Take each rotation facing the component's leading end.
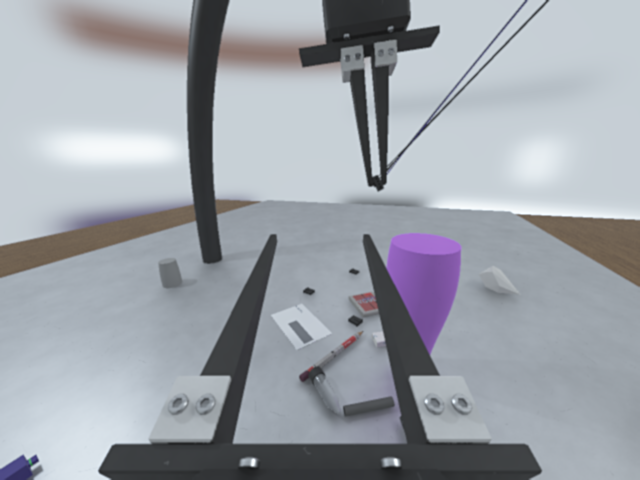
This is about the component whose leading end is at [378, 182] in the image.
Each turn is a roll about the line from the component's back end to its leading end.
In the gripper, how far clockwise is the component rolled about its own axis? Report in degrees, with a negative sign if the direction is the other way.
-21
